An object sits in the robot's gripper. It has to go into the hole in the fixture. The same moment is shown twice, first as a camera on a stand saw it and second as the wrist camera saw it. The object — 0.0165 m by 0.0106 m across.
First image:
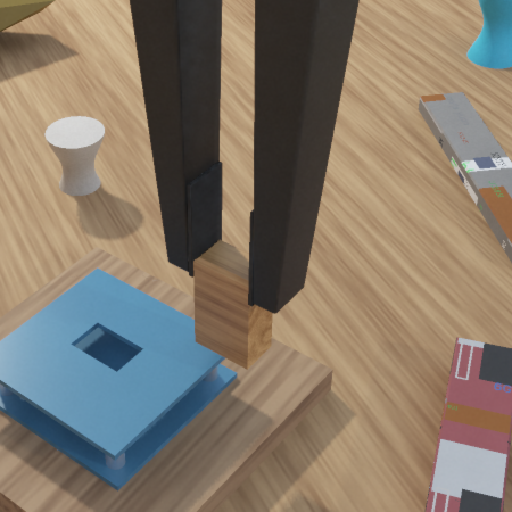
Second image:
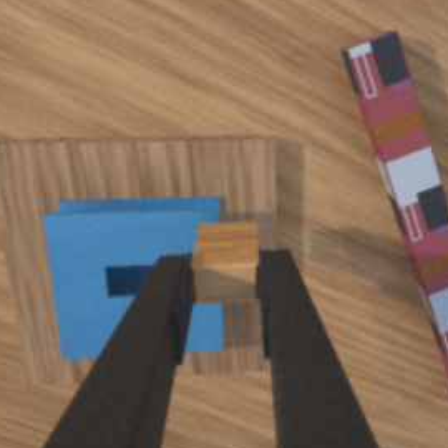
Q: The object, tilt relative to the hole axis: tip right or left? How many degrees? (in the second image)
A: 0 degrees
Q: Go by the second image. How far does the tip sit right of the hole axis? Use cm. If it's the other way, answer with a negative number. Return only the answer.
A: 2.42
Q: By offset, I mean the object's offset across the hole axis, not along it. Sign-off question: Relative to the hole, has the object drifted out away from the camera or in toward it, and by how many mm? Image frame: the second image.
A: In toward the camera, 24.0 mm
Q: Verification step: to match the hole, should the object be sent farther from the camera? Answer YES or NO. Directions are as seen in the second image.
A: YES
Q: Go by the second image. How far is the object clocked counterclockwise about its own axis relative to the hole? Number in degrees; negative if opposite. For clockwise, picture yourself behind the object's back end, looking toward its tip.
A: 1
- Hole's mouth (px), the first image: (106, 346)
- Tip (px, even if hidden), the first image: (232, 346)
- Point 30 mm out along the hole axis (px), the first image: (99, 260)
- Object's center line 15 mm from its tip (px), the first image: (233, 303)
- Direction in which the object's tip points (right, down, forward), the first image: [0.06, 0.80, 0.59]
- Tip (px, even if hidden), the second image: (229, 237)
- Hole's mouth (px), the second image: (133, 281)
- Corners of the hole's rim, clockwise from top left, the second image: (104, 266), (160, 264), (162, 295), (107, 298)
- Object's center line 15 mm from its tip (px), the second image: (227, 259)
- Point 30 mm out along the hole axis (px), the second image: (109, 338)
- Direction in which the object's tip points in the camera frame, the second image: [-0.11, -0.26, 0.96]
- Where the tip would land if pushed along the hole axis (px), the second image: (229, 230)
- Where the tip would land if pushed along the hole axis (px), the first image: (232, 362)
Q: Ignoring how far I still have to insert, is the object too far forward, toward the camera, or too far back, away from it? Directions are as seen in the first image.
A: It's too far forward.
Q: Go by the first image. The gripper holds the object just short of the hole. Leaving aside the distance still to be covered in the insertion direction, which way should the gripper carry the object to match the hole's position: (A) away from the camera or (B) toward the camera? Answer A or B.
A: A
